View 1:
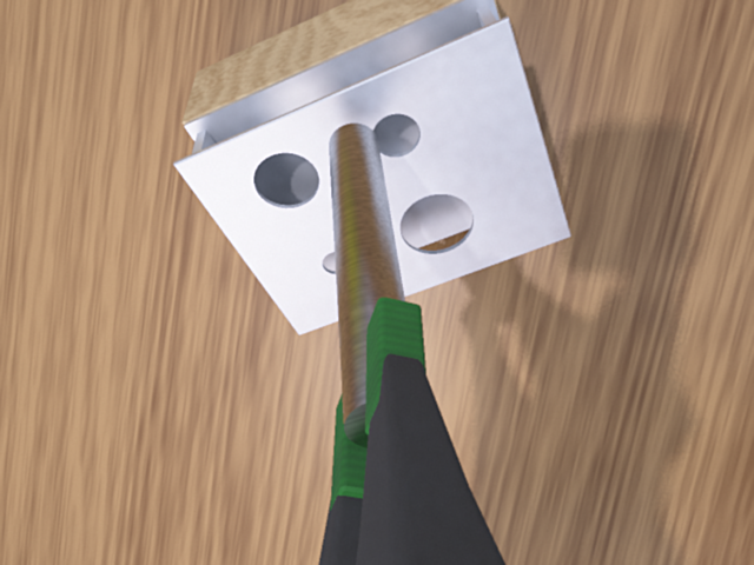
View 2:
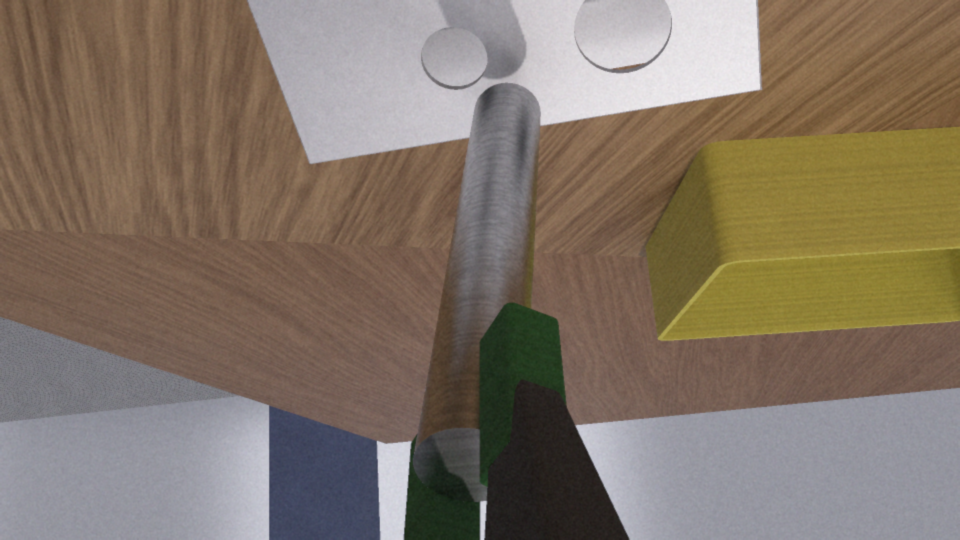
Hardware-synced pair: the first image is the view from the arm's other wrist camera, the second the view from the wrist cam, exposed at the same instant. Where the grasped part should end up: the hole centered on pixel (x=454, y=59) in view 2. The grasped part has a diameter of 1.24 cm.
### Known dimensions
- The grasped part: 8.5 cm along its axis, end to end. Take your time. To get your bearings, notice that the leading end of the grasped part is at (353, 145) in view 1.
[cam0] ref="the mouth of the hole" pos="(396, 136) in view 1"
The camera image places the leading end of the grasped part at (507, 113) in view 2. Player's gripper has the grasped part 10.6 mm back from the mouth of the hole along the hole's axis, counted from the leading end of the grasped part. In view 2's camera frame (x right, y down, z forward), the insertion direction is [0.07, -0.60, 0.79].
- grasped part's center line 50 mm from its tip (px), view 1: (368, 276)
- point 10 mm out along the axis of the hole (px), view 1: (400, 155)
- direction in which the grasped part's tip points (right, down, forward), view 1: [-0.08, -0.65, 0.76]
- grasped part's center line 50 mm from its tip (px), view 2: (489, 277)
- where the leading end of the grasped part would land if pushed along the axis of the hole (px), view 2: (510, 88)
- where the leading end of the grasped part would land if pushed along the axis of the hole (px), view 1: (351, 125)

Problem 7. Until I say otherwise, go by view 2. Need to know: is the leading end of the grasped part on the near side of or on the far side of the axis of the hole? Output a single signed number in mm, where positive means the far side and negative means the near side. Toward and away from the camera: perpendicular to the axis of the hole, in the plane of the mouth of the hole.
3.9

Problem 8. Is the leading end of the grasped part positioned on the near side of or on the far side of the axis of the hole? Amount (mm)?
far side, 3.9 mm
